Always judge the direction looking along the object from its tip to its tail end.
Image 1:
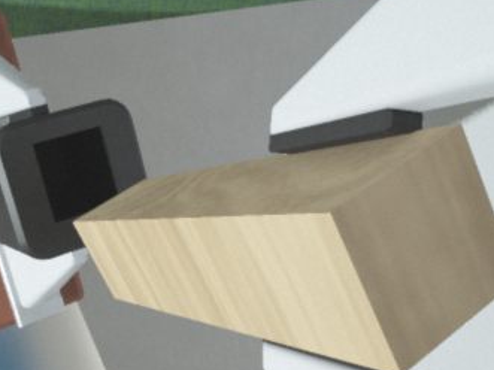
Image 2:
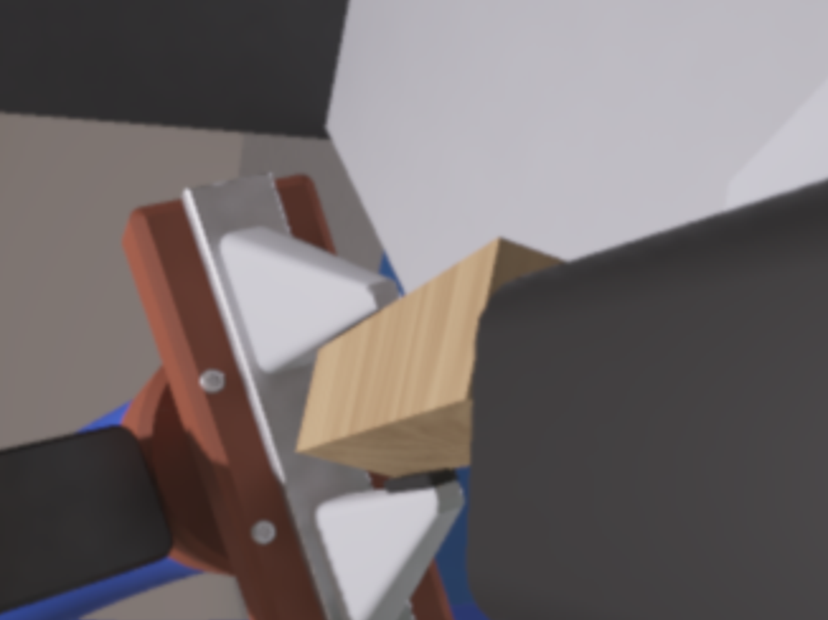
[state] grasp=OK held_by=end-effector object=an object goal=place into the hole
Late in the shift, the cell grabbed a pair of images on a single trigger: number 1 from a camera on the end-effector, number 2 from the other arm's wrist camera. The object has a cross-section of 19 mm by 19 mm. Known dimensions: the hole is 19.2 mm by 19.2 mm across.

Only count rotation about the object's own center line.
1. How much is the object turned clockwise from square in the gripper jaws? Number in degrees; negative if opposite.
31.2
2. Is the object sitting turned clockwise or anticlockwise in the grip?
clockwise
